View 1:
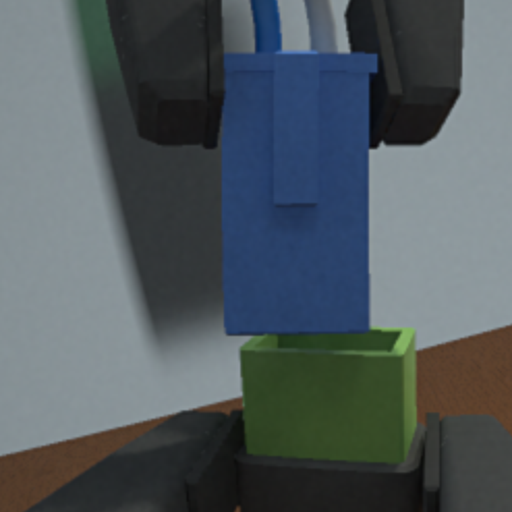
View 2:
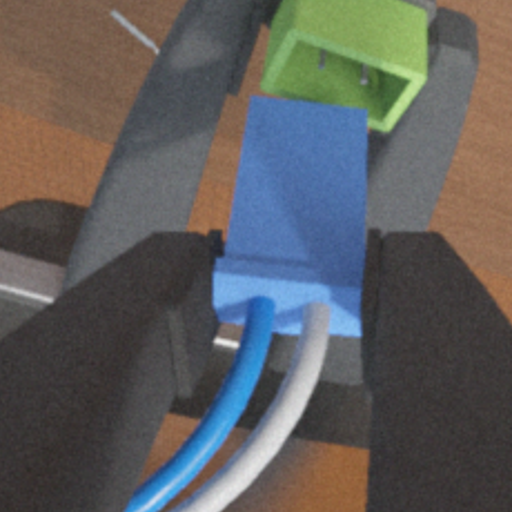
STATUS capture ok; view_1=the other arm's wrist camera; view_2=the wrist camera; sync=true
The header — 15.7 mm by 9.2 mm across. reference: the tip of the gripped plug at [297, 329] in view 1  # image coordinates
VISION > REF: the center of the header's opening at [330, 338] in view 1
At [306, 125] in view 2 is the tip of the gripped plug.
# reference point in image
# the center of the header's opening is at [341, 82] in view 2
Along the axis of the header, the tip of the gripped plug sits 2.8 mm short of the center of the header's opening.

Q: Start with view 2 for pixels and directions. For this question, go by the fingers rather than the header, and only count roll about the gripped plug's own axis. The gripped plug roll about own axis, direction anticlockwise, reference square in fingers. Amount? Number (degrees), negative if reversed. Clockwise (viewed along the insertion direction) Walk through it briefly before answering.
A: Across its leading end, its midline runs from [249, 118] to [362, 131]
Square in the fingers, that would run from [249, 126] to [363, 124]
So it's rolled about 11° clockwise
=> -11
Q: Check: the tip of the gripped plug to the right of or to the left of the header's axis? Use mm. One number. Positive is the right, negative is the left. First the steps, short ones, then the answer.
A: Leading end at [306, 125], header at [341, 82]
Gap along the axis ≈ 2.8 mm
Pushed straight in, it lands at [308, 109]
Its miss has a component of 30.3 px to the left
Scale that way ≈ 7.64 px/mm
Offset = 30.3 / 7.64 = 4.0 mm
=> -4.0
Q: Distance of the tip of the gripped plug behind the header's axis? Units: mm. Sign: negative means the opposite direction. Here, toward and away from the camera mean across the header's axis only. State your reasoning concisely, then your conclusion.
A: View 2: leading end at [306, 125], header at [341, 82]
View 1: leading end at [297, 329], header at [330, 338]
Let g be the gap along the axis, d the offset away from view 2's camera, and s the offset to the right in view 2
s ≈ -4.0 mm
In view 2 it looks 6.0 mm out along the axis: 0.72 g + 0.69 d + 0.02 s = 6.0
In view 1 it looks 1.1 mm out along the axis: 0.97 g - 0.26 d + 0.02 s = 1.1
Solving: g = 2.8 mm, d = 5.9 mm
=> +5.9
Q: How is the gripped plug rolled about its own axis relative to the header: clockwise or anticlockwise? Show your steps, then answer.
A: Across its leading end, its midline runs from [249, 118] to [362, 131]
Matched to the header, that would run from [252, 107] to [358, 142]
So it's rolled about 16° anticlockwise
=> anticlockwise
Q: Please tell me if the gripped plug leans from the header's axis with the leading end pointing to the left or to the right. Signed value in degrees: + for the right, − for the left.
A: -1
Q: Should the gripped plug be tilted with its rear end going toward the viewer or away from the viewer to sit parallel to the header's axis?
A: away
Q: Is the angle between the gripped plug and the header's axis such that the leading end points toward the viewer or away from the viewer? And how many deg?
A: 6 degrees away
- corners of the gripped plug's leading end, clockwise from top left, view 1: [230, 325], [362, 322], [370, 333], [224, 336]
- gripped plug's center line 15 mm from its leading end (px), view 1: [295, 189]
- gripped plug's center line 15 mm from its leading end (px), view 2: [298, 210]
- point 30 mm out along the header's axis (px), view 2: [323, 285]
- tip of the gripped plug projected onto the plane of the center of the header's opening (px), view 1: [298, 354]
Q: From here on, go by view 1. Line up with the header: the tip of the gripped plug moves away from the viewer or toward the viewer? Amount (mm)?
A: 6.0 mm away
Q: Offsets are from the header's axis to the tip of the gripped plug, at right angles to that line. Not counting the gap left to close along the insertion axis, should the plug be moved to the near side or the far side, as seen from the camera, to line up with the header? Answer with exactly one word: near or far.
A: far
